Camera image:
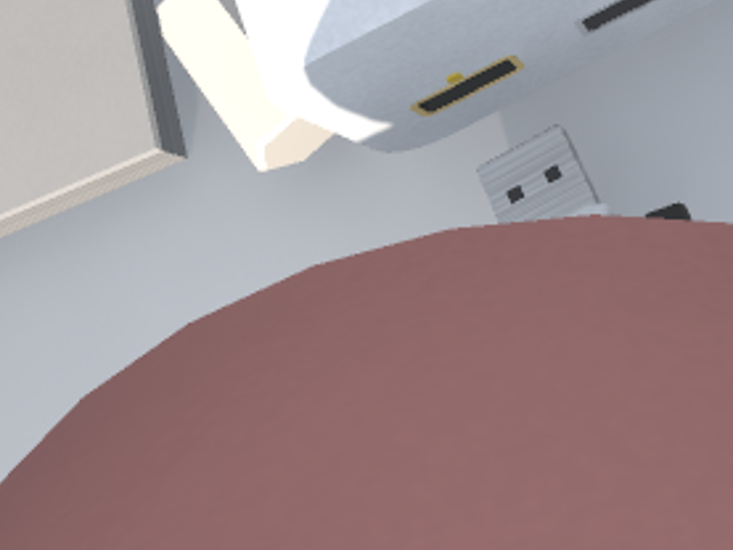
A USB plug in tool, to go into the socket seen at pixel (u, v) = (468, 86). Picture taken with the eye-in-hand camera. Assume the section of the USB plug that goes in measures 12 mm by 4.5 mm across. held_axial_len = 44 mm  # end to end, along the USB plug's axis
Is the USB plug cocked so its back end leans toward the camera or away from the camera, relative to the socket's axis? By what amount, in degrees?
Toward, 6°
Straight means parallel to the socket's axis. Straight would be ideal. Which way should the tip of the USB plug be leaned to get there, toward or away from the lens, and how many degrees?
Toward the lens, 6°
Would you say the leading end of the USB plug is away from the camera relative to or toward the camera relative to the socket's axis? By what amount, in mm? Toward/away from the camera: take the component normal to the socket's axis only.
Away, 8.1 mm
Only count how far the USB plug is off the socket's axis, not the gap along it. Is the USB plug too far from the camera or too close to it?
Too far from the camera, by 8.1 mm.
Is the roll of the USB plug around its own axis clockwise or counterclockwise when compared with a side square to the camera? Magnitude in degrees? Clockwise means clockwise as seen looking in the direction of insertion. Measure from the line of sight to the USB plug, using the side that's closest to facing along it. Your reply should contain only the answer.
Counterclockwise, 9°
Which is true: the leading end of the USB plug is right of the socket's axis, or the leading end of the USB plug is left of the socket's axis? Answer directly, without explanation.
Right
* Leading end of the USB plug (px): [521, 150]
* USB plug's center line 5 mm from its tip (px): [537, 183]
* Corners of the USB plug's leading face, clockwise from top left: [474, 167], [558, 122], [567, 132], [486, 176]
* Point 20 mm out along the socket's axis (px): [530, 235]
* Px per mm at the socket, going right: 8.2
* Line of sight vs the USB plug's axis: 68°
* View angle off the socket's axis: 70°
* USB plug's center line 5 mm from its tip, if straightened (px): [537, 185]
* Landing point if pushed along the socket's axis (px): [498, 96]
